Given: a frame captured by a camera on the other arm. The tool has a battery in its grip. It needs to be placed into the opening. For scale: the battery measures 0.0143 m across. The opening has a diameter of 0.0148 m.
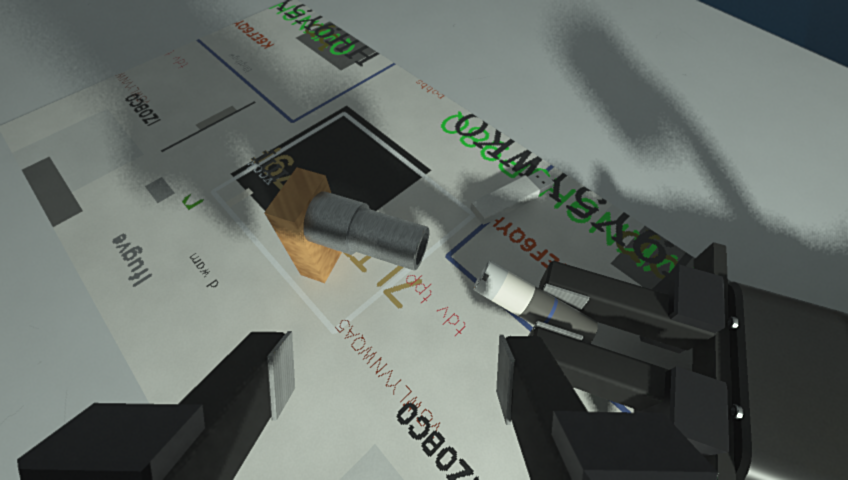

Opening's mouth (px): [421, 248]
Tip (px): [481, 274]
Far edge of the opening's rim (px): [424, 250]
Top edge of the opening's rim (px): [427, 232]
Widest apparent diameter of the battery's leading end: 34 px
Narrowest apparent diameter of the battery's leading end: 3 px
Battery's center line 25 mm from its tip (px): [533, 305]
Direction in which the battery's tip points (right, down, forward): [-0.86, -0.50, 0.09]
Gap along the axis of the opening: 27.3 mm
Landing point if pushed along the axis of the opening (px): [420, 255]

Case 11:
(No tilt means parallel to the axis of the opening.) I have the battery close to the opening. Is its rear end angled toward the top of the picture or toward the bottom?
Bottom

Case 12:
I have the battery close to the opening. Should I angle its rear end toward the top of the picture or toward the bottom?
Top

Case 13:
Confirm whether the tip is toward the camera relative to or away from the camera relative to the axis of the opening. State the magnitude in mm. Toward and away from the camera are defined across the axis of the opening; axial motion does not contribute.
1.4 mm away

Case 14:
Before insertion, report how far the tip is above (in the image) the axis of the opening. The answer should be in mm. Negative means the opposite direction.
-3.1

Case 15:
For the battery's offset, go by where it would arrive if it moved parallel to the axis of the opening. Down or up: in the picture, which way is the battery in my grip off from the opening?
down

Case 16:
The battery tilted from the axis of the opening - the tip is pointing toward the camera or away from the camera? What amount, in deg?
6° toward
